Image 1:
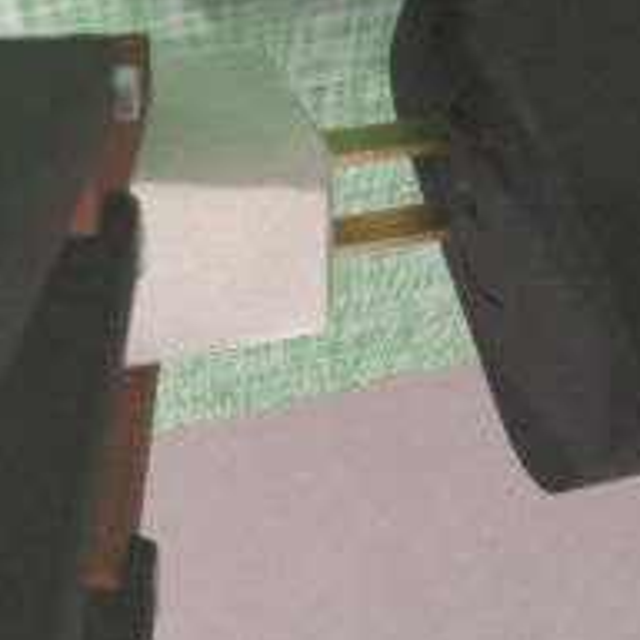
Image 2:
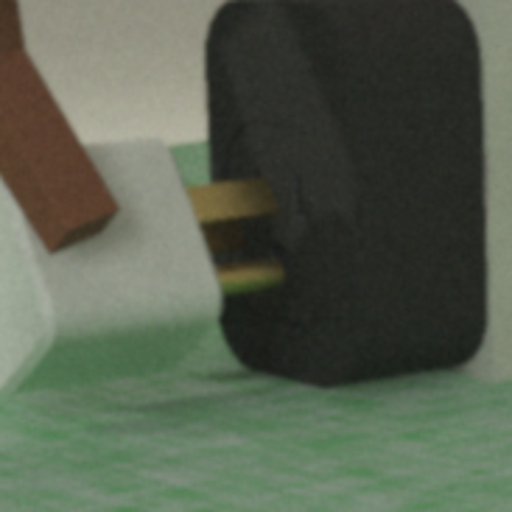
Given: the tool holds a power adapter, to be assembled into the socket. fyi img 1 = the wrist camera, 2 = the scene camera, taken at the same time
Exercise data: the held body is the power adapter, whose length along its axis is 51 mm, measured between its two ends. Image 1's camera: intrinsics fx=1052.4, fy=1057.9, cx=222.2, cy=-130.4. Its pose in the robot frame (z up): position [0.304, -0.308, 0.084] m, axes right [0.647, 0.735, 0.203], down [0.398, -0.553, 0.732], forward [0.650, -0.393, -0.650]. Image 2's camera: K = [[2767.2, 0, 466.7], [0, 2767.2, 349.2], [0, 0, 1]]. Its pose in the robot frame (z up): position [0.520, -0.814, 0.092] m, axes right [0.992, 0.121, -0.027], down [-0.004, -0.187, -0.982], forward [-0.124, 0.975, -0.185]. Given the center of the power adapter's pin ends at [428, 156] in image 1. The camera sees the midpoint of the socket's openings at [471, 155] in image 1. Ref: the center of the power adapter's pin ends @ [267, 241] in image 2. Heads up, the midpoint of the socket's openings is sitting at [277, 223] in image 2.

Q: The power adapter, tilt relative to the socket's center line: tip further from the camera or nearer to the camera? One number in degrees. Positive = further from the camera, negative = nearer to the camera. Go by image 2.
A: -2
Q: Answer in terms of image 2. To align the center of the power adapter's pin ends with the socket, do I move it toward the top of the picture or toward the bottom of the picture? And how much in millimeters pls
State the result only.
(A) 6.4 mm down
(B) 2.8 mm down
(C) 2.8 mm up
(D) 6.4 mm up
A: C
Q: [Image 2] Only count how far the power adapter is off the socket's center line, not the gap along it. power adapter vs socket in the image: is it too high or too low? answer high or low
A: low
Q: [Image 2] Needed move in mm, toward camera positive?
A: -3.0 mm
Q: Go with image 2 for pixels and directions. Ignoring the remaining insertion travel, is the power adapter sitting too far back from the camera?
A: No.
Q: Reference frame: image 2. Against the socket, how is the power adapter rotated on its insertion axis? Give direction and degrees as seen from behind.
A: Anticlockwise 34°
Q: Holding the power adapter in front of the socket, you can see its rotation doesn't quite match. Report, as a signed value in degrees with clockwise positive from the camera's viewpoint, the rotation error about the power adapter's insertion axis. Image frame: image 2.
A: -34 degrees
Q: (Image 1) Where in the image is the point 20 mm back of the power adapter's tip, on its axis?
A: [286, 178]
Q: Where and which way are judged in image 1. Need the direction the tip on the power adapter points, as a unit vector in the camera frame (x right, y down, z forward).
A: [0.97, -0.08, 0.21]
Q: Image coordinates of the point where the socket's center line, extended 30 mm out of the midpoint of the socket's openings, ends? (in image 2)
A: [122, 243]
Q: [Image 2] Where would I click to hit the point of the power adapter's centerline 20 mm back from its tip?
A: [162, 254]
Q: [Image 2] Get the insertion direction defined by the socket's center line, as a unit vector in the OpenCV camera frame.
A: [0.80, -0.13, 0.59]
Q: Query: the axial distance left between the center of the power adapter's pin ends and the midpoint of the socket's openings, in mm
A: 4.4
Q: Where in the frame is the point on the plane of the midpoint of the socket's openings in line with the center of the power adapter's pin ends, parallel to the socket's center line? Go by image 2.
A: [289, 238]
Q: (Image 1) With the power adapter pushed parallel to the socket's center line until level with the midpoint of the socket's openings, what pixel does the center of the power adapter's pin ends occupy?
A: [459, 151]
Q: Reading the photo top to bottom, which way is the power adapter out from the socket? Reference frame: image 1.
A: Toward the top
